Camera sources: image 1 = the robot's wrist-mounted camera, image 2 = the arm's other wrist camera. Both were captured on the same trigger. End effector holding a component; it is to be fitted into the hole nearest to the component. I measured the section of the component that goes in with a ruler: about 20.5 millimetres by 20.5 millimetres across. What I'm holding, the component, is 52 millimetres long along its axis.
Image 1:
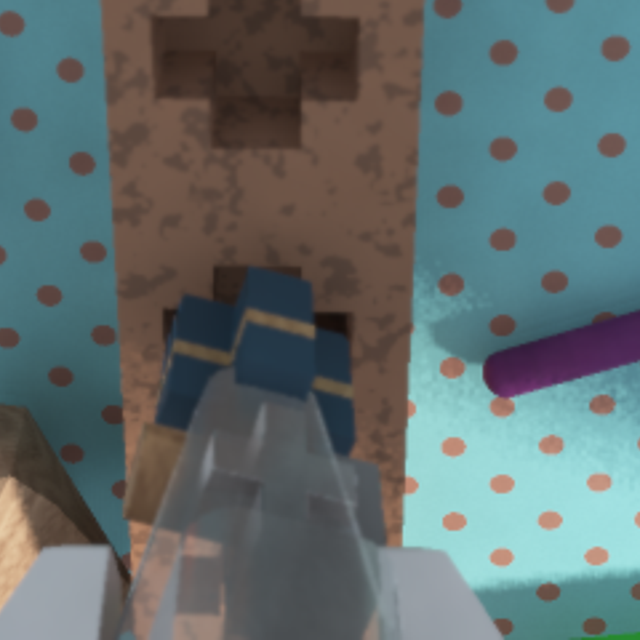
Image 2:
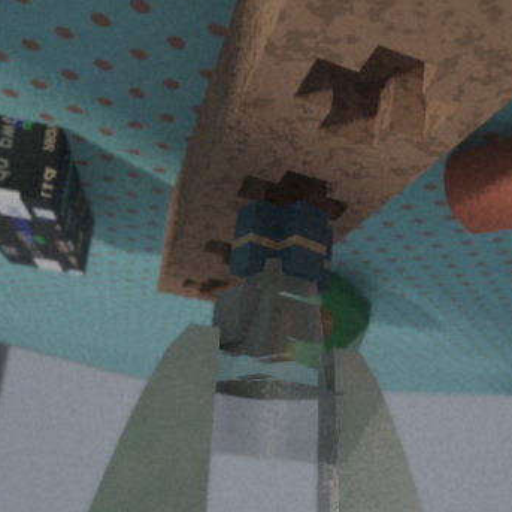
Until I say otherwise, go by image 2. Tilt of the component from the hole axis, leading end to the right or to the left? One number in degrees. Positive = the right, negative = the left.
0.0

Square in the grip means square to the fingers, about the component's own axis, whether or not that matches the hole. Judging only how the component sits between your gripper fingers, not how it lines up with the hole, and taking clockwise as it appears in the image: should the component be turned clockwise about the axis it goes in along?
No

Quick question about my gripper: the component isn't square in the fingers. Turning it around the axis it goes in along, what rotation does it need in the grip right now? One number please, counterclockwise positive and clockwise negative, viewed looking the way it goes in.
18.2°

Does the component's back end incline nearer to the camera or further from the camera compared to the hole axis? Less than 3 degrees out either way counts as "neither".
neither

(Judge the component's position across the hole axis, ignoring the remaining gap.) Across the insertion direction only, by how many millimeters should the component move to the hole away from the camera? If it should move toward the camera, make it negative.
-4 mm

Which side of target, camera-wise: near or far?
Far.

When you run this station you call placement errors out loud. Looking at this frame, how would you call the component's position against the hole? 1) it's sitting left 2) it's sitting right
1

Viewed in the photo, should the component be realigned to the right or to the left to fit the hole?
Right

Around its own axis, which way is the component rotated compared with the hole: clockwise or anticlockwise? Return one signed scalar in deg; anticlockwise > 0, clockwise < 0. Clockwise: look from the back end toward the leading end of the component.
-16.4

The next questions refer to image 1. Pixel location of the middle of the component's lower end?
(256, 338)

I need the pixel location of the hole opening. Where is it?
(257, 345)

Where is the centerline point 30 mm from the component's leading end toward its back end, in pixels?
(247, 582)

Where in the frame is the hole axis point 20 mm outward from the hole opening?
(252, 489)

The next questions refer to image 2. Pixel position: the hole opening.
(293, 199)

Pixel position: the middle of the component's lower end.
(287, 218)

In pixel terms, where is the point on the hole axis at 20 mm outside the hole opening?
(283, 289)

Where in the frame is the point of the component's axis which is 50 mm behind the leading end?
(259, 447)

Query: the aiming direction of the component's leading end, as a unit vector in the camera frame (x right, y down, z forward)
[0.10, -0.98, 0.17]

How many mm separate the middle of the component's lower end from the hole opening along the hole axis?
3 mm

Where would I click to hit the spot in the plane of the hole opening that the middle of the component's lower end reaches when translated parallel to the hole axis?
(288, 206)

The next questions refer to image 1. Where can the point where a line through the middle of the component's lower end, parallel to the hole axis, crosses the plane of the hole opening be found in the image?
(257, 320)

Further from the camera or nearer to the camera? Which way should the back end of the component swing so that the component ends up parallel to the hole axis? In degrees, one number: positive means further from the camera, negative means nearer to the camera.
0.0
